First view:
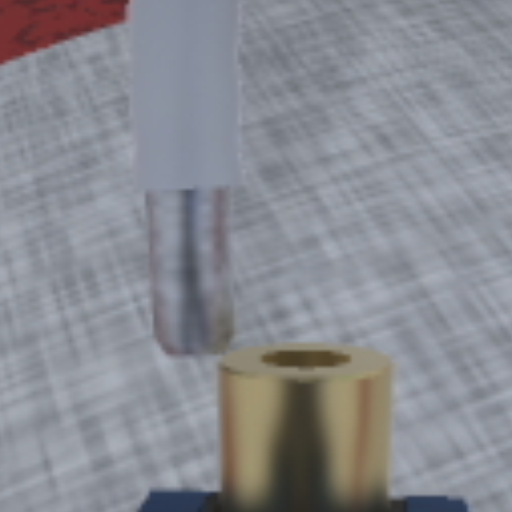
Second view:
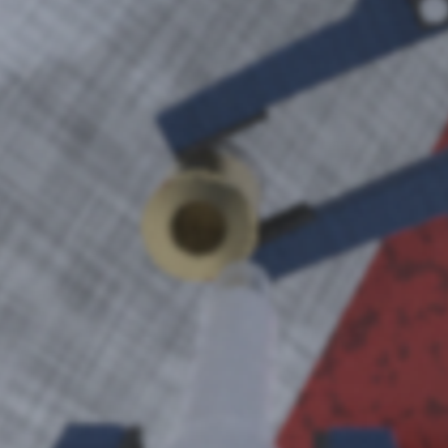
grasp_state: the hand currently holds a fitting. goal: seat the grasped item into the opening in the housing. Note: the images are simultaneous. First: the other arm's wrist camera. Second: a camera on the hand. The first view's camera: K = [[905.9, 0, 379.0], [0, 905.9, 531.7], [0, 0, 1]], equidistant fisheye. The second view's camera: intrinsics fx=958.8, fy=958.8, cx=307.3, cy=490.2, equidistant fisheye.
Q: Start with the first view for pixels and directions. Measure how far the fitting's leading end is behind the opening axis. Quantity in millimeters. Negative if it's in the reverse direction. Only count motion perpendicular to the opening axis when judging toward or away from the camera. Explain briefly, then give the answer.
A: The first view: tip at (195, 350), opening at (305, 358)
The second view: tip at (243, 282), opening at (197, 229)
Let g be the gap along the axis, d the offset away from the first view's camera, and s the offset to the right in the first view
s ≈ -10.9 mm
In the first view it looks 0.8 mm out along the axis: 0.98 g + 0.2 d + 0.01 s = 0.8
In the second view it looks 5.0 mm out along the axis: 0.3 g + 0.8 d - 0.52 s = 5.0
Solving: g = 1.2 mm, d = -1.3 mm
Answer: -1.3
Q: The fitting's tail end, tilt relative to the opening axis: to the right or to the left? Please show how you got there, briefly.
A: Tip at (195, 350)
30 mm back along its center line: (184, 46)
If it were straight, that would be at (196, 46)
The difference has a component of 12.0 px to the left
At about 10.55 px/mm, that's 12.0 / 10.55 = 1.1 mm
Its tail end leans asin(1.1 / 30) = 2° that way, so its tip points to the right
Answer: Left
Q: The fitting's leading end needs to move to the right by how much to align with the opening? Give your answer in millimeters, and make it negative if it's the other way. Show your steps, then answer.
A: Tip at (195, 350), opening at (305, 358)
Gap along the axis ≈ 1.2 mm
Pushed straight in, it lands at (196, 362)
Its miss has a component of 109.1 px to the left
Scale that way ≈ 9.97 px/mm
Offset = 109.1 / 9.97 = 10.9 mm
Answer: 10.9
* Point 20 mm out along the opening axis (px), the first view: (308, 160)
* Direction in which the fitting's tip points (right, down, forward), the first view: [0.00, 0.92, 0.39]
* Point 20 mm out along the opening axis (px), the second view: (180, 269)
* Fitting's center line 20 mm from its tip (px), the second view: (237, 333)
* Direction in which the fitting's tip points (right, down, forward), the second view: [-0.02, -0.55, 0.84]
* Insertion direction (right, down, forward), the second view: [0.01, -0.52, 0.85]
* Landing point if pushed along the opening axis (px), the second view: (243, 280)
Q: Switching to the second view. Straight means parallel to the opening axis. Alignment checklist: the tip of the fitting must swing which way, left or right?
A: right
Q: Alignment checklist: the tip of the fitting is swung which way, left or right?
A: left
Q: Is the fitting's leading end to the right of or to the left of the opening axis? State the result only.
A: Right
